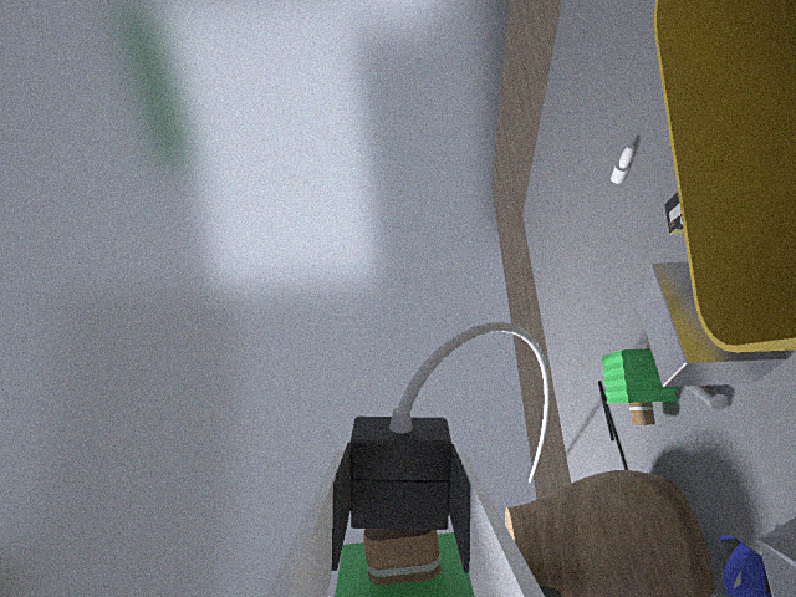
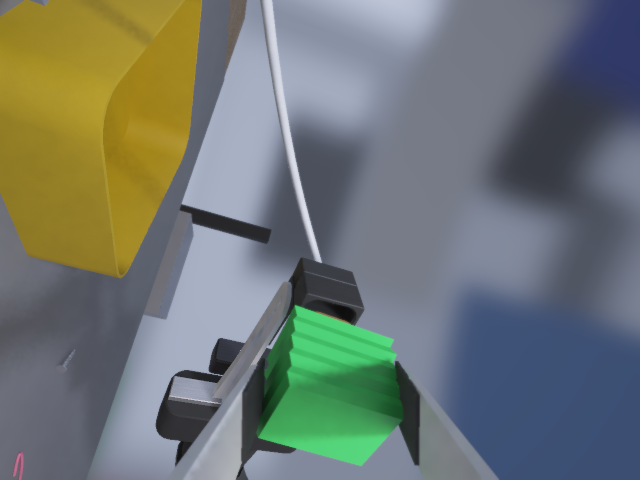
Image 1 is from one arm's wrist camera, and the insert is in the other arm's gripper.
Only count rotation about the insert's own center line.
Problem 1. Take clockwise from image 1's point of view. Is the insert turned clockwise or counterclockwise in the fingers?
Counterclockwise
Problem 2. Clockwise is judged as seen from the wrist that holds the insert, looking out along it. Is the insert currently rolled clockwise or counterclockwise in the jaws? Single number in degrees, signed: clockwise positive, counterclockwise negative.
23
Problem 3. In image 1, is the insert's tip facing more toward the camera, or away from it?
Toward
